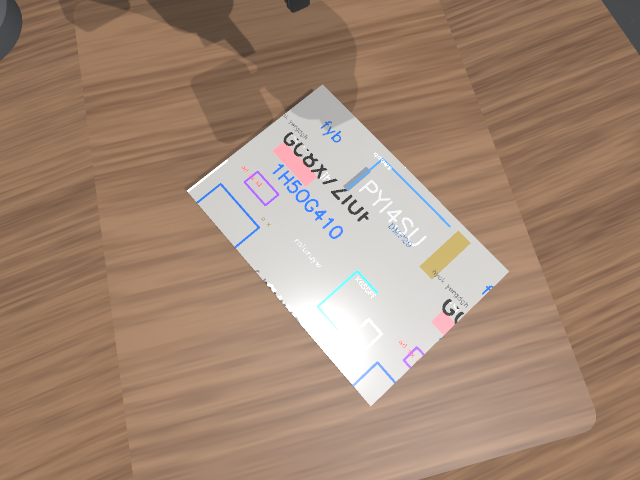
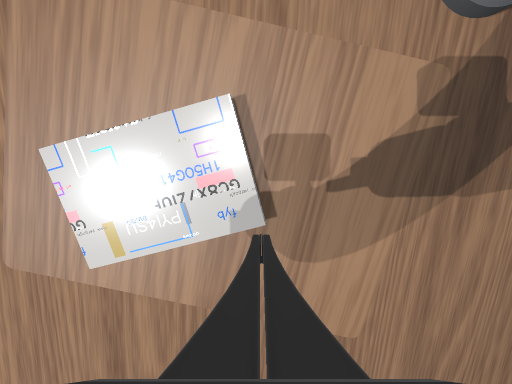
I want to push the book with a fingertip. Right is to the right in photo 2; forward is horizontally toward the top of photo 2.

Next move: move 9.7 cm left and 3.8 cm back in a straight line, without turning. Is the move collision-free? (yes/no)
yes
